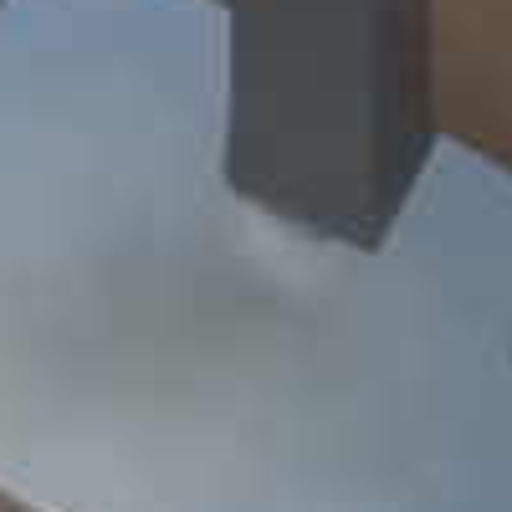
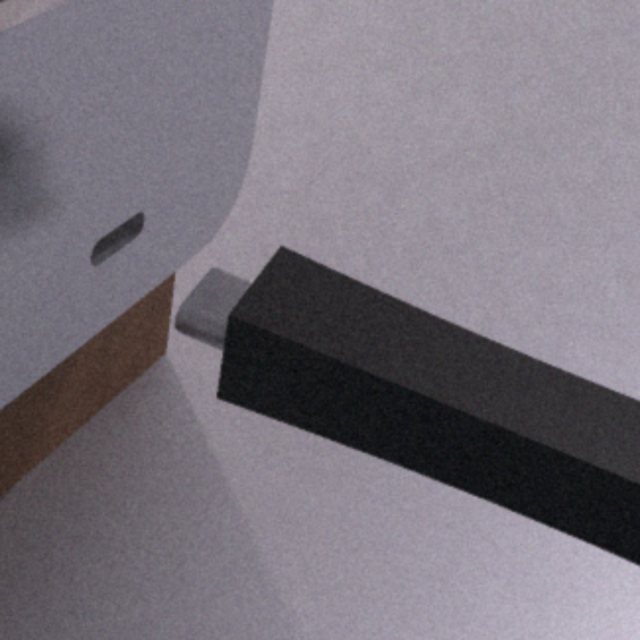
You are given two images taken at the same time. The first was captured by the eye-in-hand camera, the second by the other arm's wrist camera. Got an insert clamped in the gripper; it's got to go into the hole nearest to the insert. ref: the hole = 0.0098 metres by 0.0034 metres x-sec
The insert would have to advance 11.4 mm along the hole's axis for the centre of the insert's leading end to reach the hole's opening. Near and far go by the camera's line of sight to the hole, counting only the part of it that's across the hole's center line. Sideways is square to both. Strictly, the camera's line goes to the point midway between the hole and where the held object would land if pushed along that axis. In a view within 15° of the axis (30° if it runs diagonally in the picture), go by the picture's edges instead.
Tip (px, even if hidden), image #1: [330, 181]
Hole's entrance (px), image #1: [286, 202]
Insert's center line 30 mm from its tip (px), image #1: [330, 45]
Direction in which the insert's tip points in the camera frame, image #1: [0.00, 0.18, 0.98]
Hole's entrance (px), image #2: [118, 238]
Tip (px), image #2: [194, 297]
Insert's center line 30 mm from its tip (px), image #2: [512, 428]
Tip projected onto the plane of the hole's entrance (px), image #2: [104, 251]
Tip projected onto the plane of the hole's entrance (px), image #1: [314, 213]

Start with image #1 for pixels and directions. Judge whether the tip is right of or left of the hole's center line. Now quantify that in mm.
Right, 2.3 mm

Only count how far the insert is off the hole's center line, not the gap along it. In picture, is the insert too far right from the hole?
Yes

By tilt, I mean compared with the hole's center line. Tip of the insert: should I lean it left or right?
Left.

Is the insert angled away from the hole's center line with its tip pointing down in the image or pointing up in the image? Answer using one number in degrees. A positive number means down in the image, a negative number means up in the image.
4

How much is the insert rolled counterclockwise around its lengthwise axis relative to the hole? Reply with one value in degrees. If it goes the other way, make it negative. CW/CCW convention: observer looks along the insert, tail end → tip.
1

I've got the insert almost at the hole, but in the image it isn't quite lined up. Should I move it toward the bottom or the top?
top

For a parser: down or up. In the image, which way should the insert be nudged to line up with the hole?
up

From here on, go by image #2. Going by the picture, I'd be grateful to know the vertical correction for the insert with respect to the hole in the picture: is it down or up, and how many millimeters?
Up, 1.9 mm
